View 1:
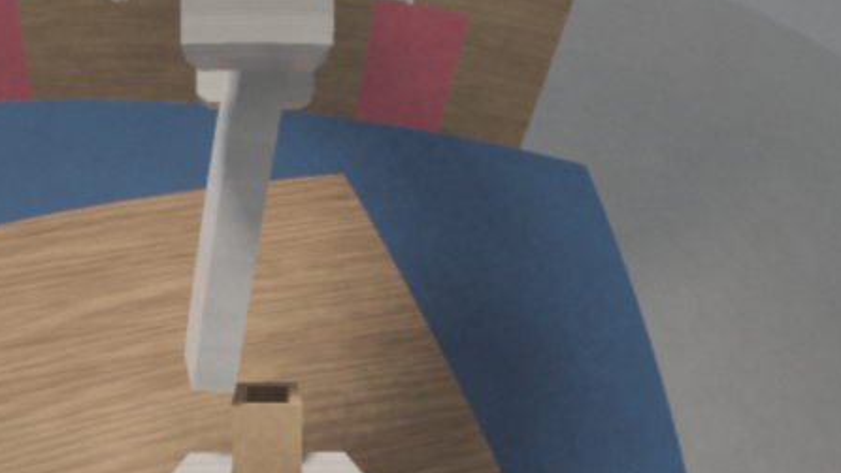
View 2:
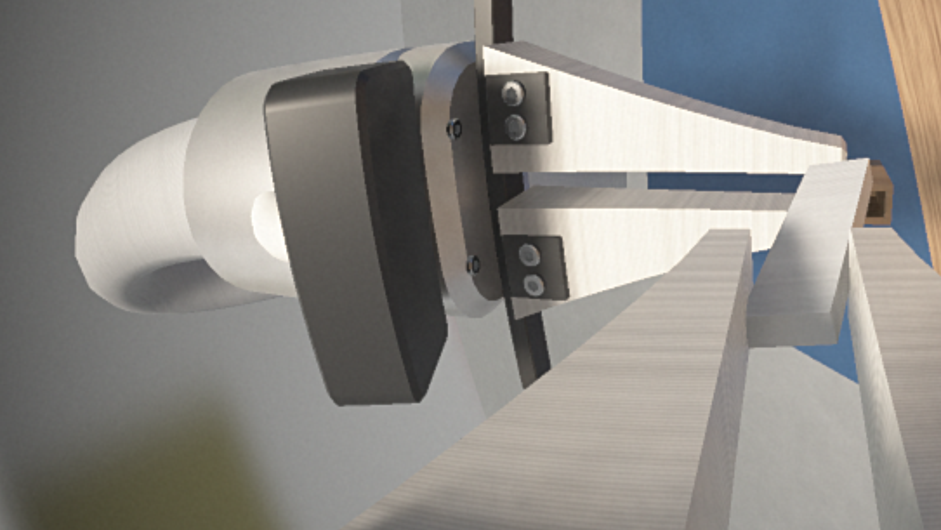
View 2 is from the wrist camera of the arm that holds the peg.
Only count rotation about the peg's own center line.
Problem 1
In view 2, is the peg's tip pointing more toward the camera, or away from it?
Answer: away
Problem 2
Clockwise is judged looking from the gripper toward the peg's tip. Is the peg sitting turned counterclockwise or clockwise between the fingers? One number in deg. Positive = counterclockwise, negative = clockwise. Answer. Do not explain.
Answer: +12
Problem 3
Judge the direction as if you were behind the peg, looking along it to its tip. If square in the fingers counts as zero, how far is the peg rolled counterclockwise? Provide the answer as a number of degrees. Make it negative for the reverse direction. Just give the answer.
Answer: +12
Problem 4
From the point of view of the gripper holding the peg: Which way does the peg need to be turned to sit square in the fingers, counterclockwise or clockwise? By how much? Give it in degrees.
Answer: clockwise, 12°
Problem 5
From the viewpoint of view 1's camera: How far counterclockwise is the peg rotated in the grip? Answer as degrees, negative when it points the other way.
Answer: +12
